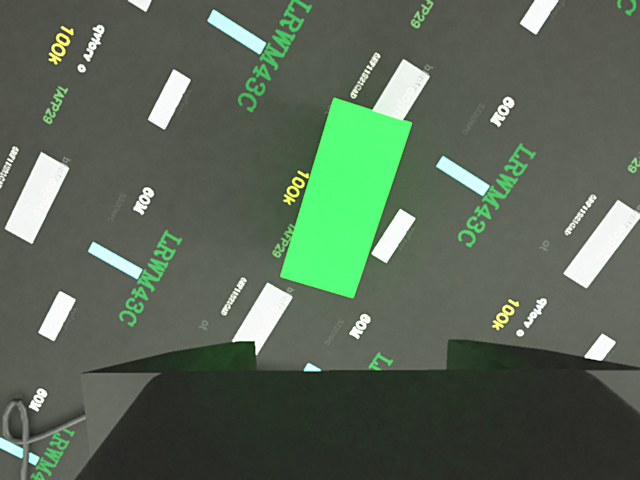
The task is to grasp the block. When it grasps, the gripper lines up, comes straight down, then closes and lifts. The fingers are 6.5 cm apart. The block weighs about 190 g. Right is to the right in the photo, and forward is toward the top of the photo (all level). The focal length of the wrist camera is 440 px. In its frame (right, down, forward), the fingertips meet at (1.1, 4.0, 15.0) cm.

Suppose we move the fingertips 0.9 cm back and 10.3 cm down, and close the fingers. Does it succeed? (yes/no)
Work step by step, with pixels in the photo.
Open fingertips: (282, 291) and (395, 290)
Their height above the table: 3.6 cm
Way in: clear.
The fingers overlap it by 2.1 cm from their tips.
They meet a corner or a slope.
That's too steep for friction to hold.
Answer: no

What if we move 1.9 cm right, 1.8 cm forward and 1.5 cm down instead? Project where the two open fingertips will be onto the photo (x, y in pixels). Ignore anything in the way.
(313, 294) and (491, 293)

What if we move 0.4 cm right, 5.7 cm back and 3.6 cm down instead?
(281, 441) and (426, 440)

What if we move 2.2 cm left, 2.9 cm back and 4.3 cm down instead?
(223, 374) and (367, 373)

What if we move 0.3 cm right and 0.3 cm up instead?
(263, 363) and (458, 362)

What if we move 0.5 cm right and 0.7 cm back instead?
(270, 377) and (459, 376)

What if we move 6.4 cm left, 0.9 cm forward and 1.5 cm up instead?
(37, 355) and (251, 354)

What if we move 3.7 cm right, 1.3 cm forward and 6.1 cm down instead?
(352, 275) and (490, 274)

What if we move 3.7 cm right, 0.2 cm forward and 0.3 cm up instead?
(364, 358) and (559, 357)
